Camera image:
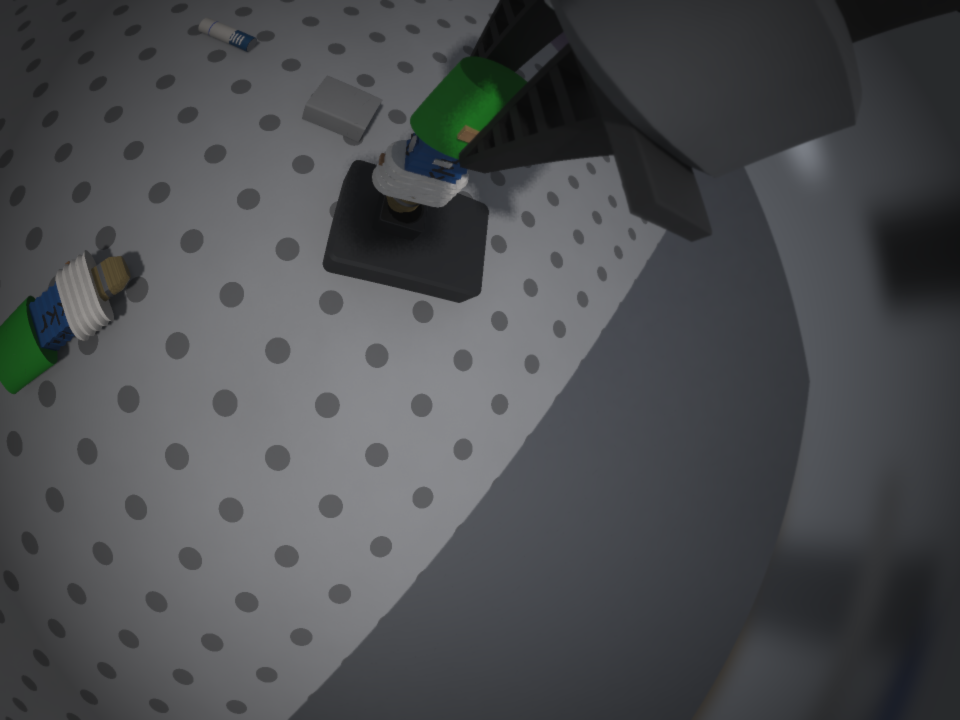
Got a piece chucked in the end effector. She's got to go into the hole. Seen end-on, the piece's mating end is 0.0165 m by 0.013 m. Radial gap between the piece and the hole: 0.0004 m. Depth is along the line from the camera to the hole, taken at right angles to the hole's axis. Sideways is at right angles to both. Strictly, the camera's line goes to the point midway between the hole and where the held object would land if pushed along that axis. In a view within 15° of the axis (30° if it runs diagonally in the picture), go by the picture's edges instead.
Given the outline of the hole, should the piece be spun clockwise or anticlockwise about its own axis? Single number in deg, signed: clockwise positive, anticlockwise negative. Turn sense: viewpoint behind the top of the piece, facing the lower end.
6

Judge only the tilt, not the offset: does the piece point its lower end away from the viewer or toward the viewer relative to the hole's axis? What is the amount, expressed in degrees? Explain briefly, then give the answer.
Lower end at (398, 202)
50 mm back along its center line: (450, 139)
If it were straight, that would be at (448, 145)
The difference has a component of 6.1 px away from the viewer
At about 1.91 px/mm, that's 6.1 / 1.91 = 3.2 mm
Its top leans asin(3.2 / 50) = 4° that way, so its lower end points toward the viewer
Answer: Toward, 4 degrees

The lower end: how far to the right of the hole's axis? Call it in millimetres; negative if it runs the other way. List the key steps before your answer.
Lower end at (398, 202), hole at (405, 205)
Gap along the axis ≈ 1.4 mm
Pushed straight in, it lands at (397, 203)
Its miss has a component of 7.7 px to the left
Scale that way ≈ 2.06 px/mm
Offset = 7.7 / 2.06 = 3.7 mm
Answer: -3.7
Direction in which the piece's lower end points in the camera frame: [-0.55, 0.13, 0.83]
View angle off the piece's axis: 37 degrees
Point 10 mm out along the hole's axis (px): (414, 196)
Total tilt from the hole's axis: 4 degrees
